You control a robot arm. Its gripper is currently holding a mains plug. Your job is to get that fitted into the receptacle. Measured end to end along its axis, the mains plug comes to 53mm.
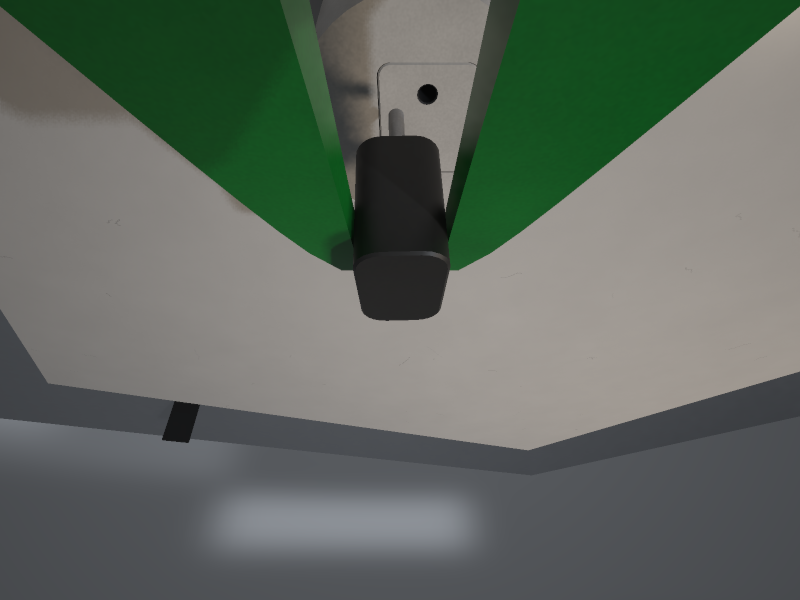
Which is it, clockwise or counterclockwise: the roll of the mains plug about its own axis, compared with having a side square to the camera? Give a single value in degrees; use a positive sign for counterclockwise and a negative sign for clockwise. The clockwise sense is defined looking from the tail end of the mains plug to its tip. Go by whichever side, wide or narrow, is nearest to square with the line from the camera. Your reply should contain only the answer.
-1

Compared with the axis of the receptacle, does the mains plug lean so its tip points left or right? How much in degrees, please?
left, 1°

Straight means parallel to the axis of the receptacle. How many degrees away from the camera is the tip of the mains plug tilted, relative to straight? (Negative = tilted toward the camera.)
-8°

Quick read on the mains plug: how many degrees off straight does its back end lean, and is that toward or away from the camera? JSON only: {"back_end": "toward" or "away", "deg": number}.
{"back_end": "away", "deg": 8}

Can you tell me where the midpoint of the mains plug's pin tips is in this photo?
[396, 140]

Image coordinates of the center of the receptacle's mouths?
[425, 124]

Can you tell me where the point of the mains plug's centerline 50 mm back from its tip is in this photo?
[401, 284]

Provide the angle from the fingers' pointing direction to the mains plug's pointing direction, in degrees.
81°

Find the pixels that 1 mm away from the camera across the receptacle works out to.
2.9

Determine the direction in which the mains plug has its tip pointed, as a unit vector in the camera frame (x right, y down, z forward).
[-0.03, -0.90, 0.44]

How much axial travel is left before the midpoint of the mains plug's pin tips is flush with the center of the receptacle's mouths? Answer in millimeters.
7.8 mm

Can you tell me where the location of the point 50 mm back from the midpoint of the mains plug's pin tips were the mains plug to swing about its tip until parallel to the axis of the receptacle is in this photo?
[395, 268]

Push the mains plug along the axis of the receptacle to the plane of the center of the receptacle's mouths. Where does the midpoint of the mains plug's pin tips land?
[396, 126]
